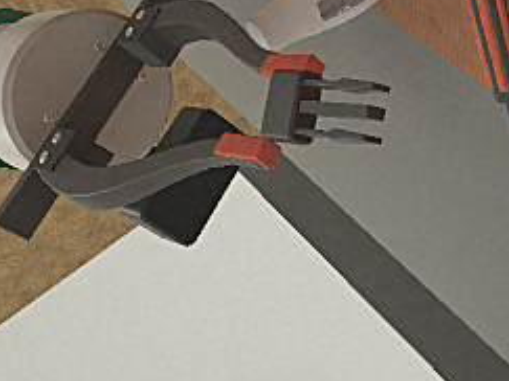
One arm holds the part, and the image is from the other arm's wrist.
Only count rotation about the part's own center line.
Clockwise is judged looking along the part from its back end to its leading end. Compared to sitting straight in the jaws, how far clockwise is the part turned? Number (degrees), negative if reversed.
22

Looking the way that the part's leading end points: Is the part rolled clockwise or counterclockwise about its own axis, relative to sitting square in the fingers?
Clockwise

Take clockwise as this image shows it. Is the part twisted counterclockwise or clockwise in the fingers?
Counterclockwise
